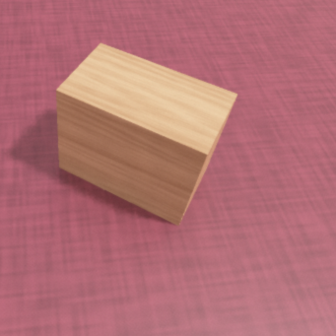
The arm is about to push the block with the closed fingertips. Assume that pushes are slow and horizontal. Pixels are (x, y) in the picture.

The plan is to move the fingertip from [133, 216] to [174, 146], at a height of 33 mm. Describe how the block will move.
It slides, and turns counterclockwise by about 20° (seen from above).
